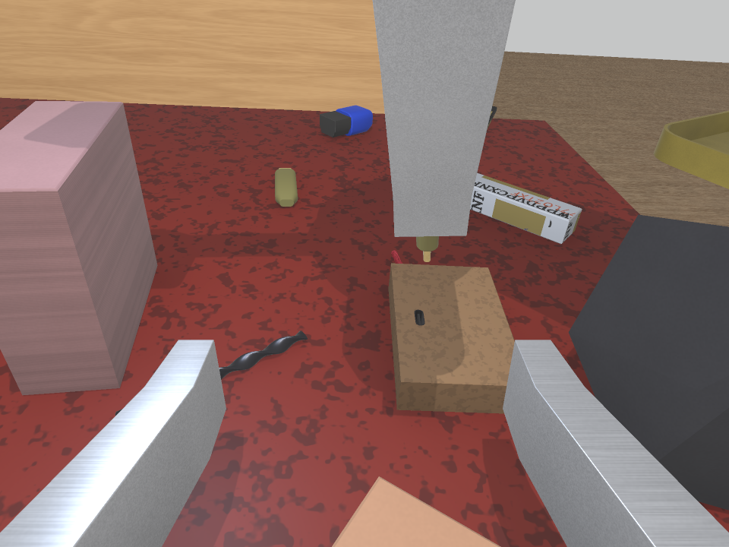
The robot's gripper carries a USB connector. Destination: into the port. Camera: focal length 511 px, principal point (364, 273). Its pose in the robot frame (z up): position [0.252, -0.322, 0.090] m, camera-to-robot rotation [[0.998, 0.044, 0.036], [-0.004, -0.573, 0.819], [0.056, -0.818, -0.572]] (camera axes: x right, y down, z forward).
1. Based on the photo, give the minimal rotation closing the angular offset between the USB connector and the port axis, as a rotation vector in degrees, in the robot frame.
[-10, 7, 0]

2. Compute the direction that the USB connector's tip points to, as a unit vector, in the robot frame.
[0.12, 0.18, -0.98]

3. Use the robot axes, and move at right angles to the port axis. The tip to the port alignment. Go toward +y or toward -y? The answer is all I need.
-y

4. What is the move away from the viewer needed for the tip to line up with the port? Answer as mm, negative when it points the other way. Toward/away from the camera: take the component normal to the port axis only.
-3.7

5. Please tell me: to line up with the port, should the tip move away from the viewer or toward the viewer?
toward

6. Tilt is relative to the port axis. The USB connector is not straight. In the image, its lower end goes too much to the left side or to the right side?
right

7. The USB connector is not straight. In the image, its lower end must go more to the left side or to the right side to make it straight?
left

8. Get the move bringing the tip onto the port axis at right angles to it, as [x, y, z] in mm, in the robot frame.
[0.2, -3.8, 0.0]
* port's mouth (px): (419, 317)
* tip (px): (426, 254)
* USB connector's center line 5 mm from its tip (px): (426, 244)
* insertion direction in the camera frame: [-0.06, 0.82, 0.57]
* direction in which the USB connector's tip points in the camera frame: [0.06, 0.70, 0.71]
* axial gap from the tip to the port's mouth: 26.2 mm
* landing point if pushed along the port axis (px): (418, 311)
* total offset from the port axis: 3.8 mm
